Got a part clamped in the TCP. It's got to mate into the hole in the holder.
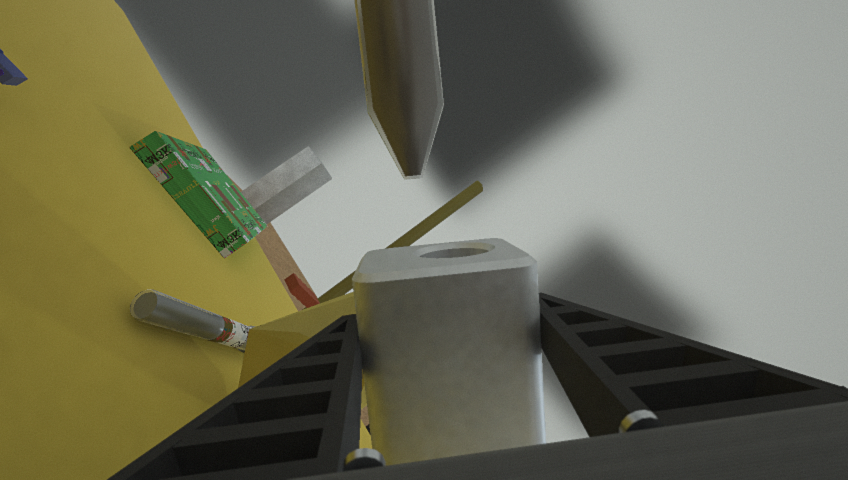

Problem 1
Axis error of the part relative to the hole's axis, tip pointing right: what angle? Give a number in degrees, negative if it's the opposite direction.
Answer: 0.9

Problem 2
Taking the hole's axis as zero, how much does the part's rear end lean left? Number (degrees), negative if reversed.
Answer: 0.9

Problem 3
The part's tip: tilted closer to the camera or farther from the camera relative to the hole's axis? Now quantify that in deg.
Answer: Closer, 1.8°

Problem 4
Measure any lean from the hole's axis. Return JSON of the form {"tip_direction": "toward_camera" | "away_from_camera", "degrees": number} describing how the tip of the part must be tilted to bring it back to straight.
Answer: {"tip_direction": "away_from_camera", "degrees": 1.8}

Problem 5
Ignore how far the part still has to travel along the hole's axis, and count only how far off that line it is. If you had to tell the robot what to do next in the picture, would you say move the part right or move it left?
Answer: I'd say move it right.

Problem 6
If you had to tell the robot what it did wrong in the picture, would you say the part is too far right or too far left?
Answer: I'd say it's too far left.

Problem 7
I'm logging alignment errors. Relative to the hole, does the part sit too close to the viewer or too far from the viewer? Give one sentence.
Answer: It sits too close to the viewer.

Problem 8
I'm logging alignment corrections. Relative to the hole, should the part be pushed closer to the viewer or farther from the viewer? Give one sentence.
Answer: It should be pushed farther from the viewer.

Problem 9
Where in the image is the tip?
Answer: [413, 178]

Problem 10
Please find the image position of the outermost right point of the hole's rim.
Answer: [489, 246]

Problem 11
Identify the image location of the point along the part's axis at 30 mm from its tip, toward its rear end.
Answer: [399, 50]

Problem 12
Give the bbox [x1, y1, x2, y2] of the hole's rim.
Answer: [418, 243, 489, 256]

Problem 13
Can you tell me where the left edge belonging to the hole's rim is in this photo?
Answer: [418, 252]

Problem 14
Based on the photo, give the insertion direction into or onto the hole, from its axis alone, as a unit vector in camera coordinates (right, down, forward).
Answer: [0.09, 0.98, 0.15]

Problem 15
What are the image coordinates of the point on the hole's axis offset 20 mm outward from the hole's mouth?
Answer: [447, 174]

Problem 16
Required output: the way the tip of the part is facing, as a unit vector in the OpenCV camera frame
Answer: [0.11, 0.99, 0.12]

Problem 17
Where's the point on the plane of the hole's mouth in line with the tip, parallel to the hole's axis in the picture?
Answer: [420, 257]

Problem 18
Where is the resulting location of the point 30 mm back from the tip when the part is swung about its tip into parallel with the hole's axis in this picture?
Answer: [401, 49]
